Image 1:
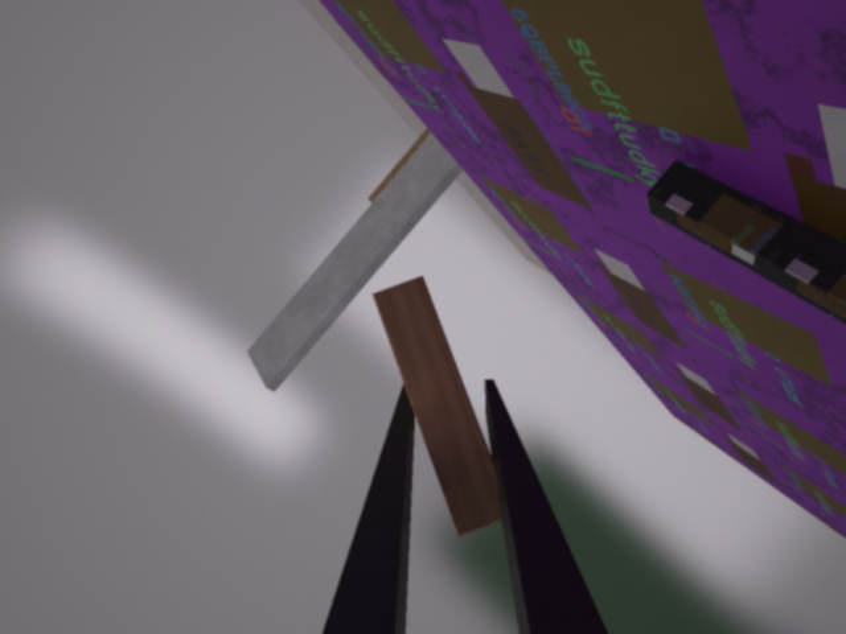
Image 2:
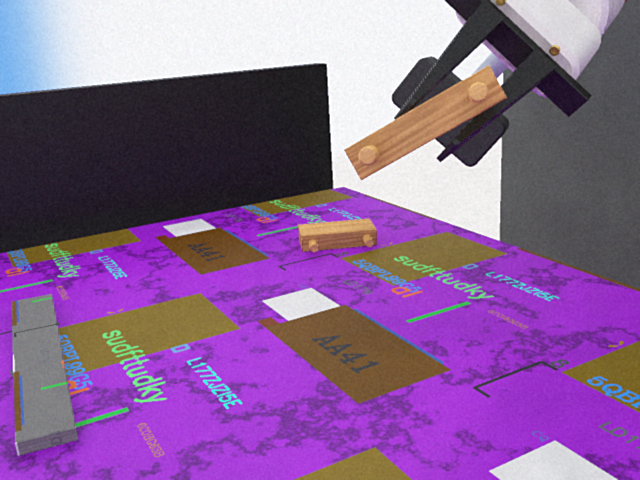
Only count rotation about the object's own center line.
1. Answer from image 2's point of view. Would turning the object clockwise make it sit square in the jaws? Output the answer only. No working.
no
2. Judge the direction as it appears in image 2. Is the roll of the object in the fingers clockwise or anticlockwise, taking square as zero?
clockwise
